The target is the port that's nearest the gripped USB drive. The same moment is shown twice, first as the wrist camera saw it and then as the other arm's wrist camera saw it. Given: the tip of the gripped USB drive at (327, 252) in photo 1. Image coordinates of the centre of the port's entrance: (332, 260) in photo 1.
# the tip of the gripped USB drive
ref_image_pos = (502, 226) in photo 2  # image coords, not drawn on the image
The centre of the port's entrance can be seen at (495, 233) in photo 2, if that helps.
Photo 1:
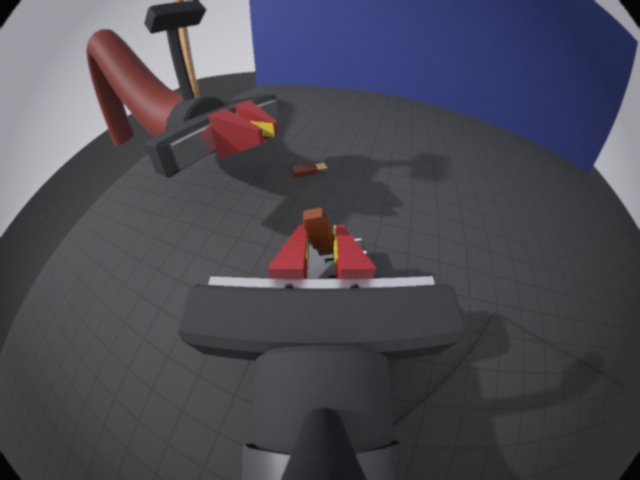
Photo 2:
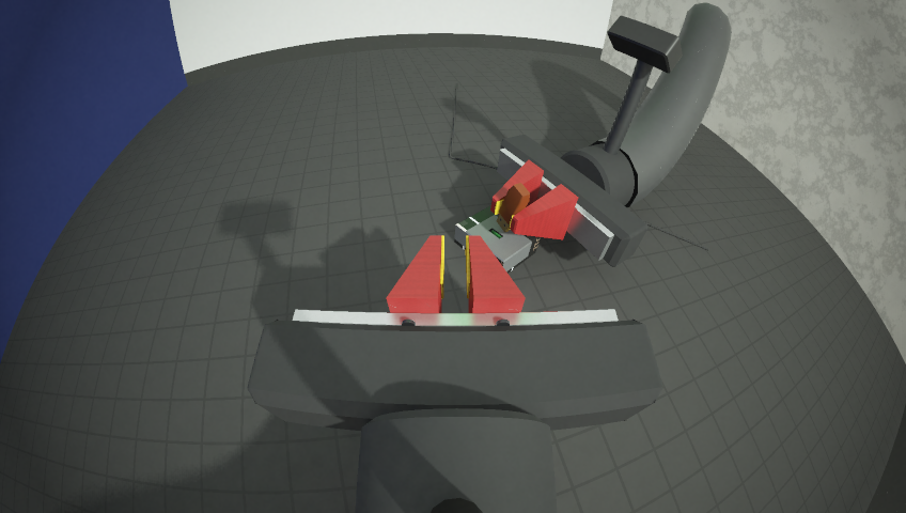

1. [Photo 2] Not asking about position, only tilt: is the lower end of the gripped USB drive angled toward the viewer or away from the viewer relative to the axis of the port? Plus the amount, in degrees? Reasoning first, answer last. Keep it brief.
If it were straight, the gripped USB drive would be seen about 50° from end-on
It's seen about 43° from end-on
Its rear end leans 50 - 43 = 7° toward the viewer, so its lower end points away from the viewer
So: away, 7°

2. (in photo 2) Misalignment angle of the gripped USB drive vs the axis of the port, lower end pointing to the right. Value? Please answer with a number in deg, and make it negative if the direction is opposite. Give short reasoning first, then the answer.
Lower end at (502, 226)
30 mm back along its center line: (516, 200)
If it were straight, that would be at (508, 194)
The difference has a component of 8.2 px to the right
At about 1.41 px/mm, that's 8.2 / 1.41 = 5.8 mm
Its rear end leans asin(5.8 / 30) = 11° that way, so its lower end points to the left
So: -11

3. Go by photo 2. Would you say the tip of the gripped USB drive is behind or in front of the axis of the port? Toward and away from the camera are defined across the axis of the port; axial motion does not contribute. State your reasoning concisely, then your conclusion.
Photo 2: lower end at (502, 226), port at (495, 233)
Photo 1: lower end at (327, 252), port at (332, 260)
Let g be the gap along the axis, d the offset away from photo 2's camera, and s the offset to the right in photo 2
s ≈ 3.9 mm
In photo 2 it looks 6.4 mm out along the axis: 0.74 g + 0.67 d - 0.01 s = 6.4
In photo 1 it looks 5.0 mm out along the axis: 0.58 g - 0.52 d - 0.63 s = 5.0
Solving: g = 10.8 mm, d = -2.3 mm
So: in front
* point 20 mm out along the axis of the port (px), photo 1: (333, 243)
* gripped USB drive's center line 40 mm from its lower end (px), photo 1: (313, 215)
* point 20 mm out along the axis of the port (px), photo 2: (499, 214)
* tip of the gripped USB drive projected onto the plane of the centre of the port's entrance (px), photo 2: (500, 236)
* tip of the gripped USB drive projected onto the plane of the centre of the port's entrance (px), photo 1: (326, 261)
